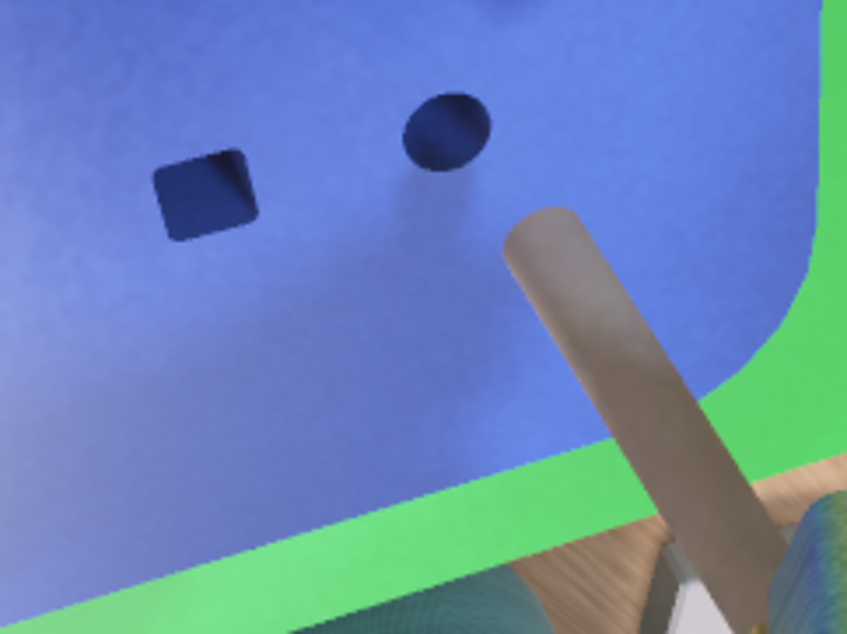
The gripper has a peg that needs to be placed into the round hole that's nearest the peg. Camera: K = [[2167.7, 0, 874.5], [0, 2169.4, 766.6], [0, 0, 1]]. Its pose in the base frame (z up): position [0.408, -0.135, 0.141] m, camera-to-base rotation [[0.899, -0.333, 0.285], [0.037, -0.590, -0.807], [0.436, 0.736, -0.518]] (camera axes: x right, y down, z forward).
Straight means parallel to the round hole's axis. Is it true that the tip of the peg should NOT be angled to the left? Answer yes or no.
yes

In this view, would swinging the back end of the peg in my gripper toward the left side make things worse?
No

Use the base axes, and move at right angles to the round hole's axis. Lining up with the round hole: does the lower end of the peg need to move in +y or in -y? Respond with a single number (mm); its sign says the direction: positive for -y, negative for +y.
0.9

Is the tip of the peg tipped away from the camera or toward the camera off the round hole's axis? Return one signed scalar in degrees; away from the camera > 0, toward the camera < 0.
-8

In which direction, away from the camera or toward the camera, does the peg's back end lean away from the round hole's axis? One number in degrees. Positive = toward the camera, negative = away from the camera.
-8

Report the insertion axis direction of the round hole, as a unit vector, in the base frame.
[0.00, 0.00, -1.00]

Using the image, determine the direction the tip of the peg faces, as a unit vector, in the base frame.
[-0.07, 0.13, -0.99]
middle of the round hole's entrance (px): (447, 132)
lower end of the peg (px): (542, 239)
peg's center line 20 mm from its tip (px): (734, 545)
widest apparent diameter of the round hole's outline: 92 px
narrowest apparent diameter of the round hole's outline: 75 px
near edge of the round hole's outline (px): (428, 99)
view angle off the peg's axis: 51 deg
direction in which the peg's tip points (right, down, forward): [-0.49, -0.78, 0.39]
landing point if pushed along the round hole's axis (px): (468, 112)
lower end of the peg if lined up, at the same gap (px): (520, 260)
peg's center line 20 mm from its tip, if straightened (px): (705, 519)
